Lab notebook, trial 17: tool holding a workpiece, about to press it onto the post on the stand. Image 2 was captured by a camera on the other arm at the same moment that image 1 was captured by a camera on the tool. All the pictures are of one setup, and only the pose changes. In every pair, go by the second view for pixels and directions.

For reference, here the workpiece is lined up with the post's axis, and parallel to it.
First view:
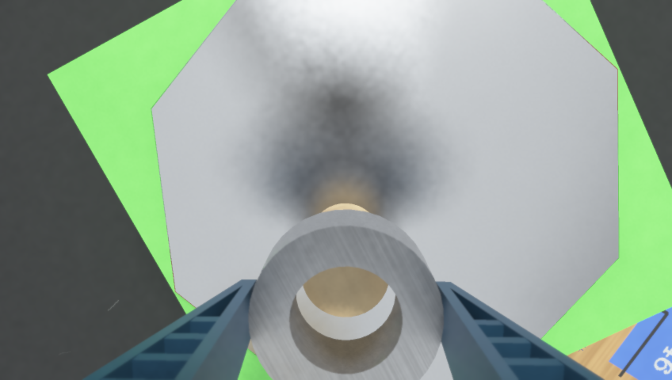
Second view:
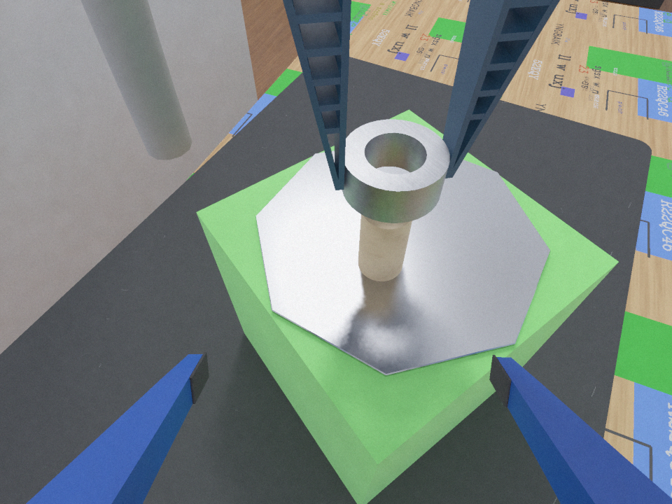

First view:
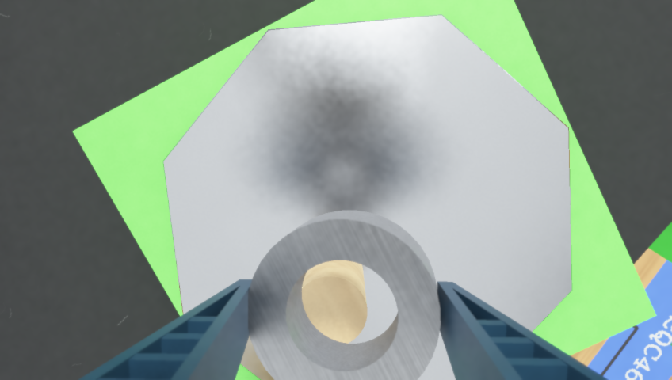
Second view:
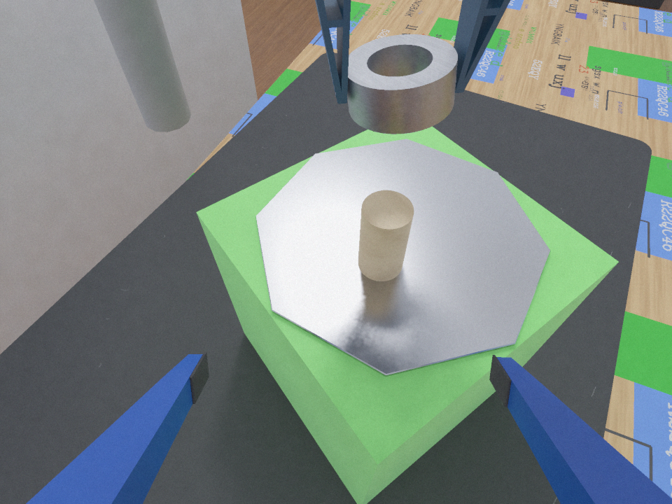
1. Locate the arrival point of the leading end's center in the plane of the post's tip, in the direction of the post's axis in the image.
(390, 177)
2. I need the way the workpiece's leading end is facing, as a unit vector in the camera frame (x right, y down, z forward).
[0.13, 0.64, 0.76]

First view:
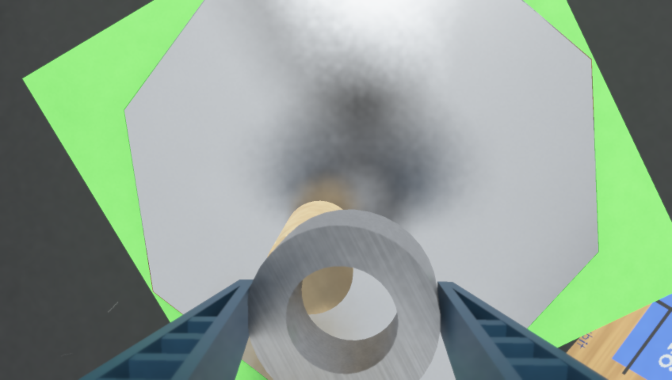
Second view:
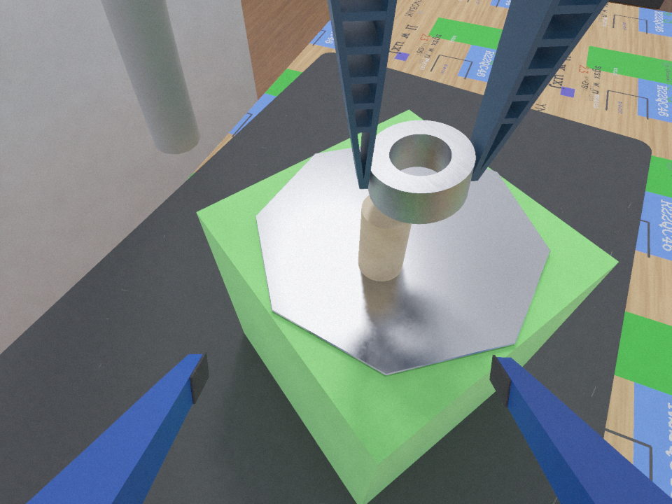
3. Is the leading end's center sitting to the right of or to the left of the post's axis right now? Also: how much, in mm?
Right, 9 mm
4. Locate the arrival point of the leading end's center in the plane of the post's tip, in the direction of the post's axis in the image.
(412, 208)
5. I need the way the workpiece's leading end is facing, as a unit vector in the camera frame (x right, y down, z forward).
[0.09, 0.58, 0.81]
